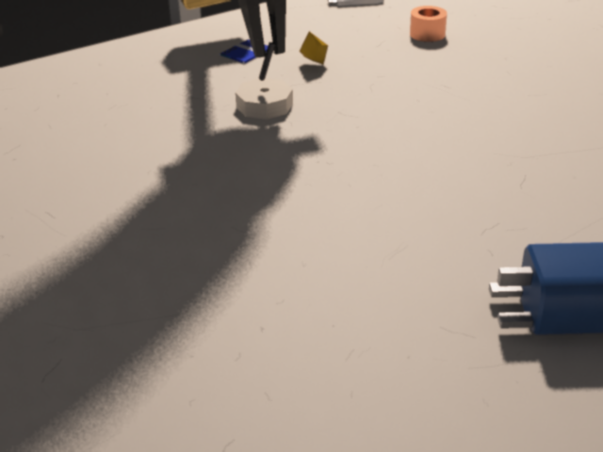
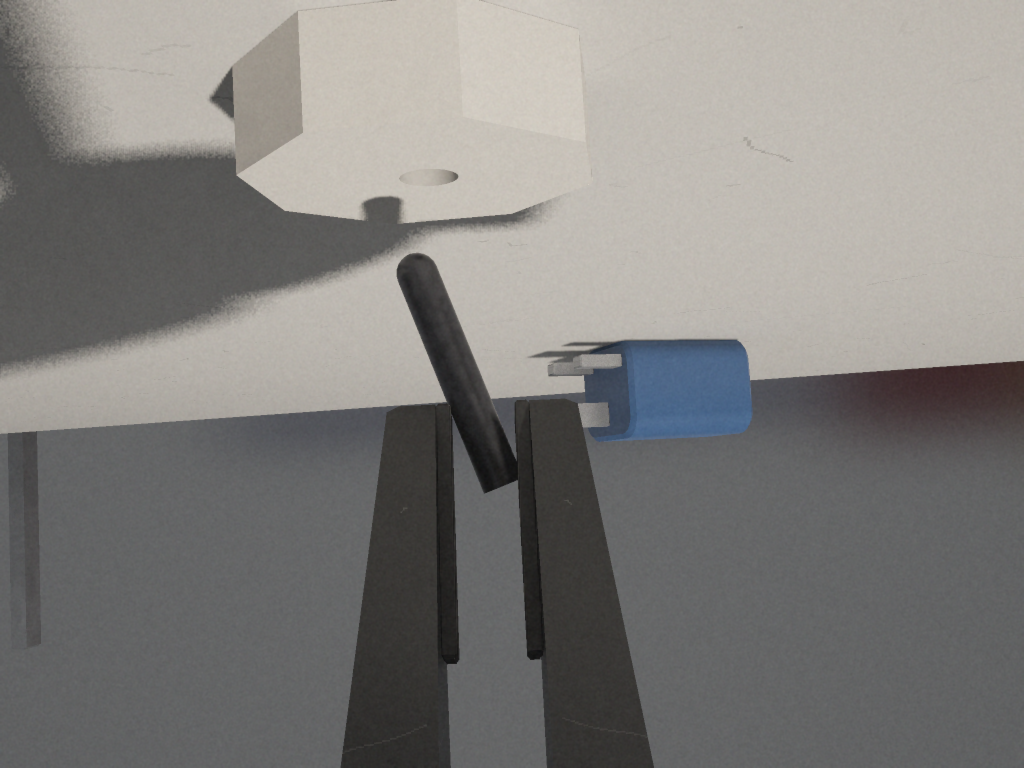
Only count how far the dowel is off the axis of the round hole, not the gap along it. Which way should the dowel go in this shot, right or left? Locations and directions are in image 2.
It should go right.
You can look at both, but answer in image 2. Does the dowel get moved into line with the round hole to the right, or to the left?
right
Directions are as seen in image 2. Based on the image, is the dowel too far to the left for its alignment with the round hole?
Yes
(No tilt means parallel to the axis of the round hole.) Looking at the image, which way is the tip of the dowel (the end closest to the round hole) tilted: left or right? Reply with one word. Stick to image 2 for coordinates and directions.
left
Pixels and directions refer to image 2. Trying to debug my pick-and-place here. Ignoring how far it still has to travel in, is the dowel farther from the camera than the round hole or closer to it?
Farther
